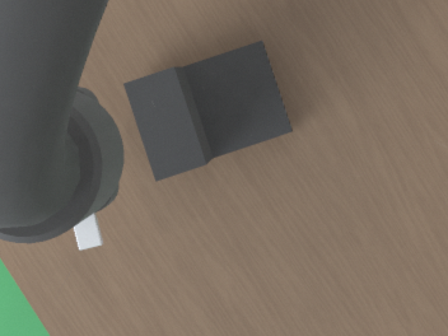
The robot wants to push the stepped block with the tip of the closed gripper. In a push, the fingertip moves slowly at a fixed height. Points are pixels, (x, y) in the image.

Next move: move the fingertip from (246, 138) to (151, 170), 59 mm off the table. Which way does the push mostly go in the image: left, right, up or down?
left

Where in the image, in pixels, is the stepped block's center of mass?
(187, 116)

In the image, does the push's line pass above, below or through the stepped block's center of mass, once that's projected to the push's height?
Below it

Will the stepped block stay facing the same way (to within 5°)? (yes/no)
no
